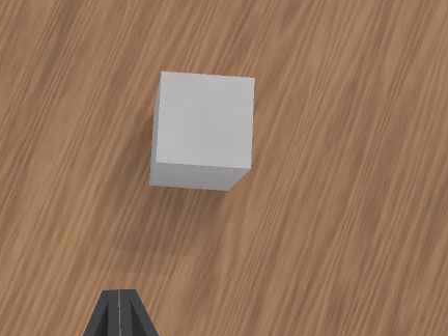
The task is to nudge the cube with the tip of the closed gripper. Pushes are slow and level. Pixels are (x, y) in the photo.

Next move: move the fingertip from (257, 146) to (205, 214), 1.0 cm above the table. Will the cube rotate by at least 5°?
Yes.
